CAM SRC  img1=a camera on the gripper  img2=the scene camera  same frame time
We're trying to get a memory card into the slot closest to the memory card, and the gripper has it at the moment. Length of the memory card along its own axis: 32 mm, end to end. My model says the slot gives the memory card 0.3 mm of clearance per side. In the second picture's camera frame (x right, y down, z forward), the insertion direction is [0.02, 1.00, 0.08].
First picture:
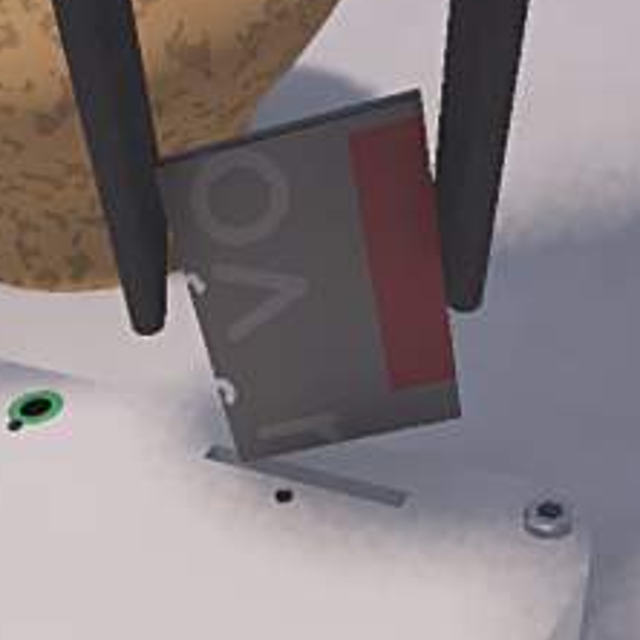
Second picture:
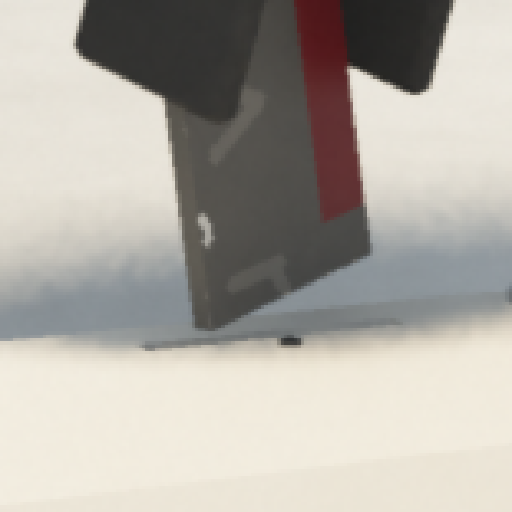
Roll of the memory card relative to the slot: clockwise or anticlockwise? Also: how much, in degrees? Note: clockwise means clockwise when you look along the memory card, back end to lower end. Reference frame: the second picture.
anticlockwise, 30°

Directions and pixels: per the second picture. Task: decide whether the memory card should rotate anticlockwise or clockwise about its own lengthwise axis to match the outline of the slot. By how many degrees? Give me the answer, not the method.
clockwise, 30°

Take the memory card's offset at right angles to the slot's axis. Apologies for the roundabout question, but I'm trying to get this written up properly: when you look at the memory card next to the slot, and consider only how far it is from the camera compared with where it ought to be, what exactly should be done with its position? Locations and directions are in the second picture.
Move it closer to the camera

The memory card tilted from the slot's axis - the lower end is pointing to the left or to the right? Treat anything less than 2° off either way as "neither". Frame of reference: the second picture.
right

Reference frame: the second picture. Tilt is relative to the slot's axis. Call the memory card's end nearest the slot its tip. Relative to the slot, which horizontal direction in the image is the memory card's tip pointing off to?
Right

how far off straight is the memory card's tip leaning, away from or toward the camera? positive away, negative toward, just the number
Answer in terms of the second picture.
+3°

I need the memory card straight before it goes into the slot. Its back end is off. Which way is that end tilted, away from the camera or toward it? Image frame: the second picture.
Toward the camera.

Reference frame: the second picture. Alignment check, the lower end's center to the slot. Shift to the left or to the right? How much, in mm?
left, 1.3 mm
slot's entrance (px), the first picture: (302, 474)
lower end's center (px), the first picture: (348, 436)
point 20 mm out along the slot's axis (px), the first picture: (282, 305)
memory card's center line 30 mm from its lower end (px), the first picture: (288, 150)
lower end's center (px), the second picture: (285, 291)
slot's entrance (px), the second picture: (271, 334)
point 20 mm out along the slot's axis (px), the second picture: (268, 111)
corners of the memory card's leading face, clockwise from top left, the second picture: (194, 330), (353, 253), (372, 254), (213, 332)
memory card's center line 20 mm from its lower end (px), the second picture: (257, 76)
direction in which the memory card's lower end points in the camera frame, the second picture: [0.13, 0.98, 0.13]
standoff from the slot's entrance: 2.6 mm
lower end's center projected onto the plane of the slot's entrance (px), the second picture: (286, 319)
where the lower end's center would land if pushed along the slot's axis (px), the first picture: (350, 455)
